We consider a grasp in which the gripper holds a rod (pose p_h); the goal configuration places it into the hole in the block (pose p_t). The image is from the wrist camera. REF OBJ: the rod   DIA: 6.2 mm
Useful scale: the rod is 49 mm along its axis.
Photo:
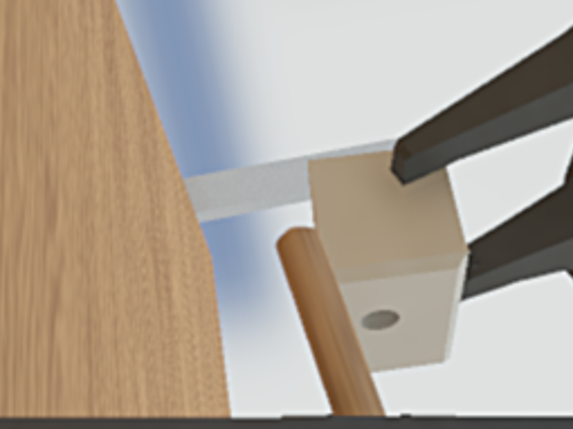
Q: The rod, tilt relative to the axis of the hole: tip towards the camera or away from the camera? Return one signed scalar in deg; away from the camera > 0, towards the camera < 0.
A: -1
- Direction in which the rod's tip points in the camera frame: [-0.32, -0.85, 0.43]
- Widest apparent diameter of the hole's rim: 40 px
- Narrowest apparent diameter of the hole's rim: 19 px
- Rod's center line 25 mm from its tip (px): (353, 397)
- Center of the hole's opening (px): (379, 320)
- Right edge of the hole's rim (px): (399, 316)
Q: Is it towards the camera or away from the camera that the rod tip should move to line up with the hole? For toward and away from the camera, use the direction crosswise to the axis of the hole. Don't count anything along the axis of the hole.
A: Away
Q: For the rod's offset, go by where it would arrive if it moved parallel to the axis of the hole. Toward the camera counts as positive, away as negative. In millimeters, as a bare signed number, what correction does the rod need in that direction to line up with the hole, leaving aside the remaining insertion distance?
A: -32
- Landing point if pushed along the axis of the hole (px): (293, 219)
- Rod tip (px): (295, 234)
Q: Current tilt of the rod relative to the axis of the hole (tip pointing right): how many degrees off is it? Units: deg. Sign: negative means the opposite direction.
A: -9
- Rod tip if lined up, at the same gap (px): (382, 333)
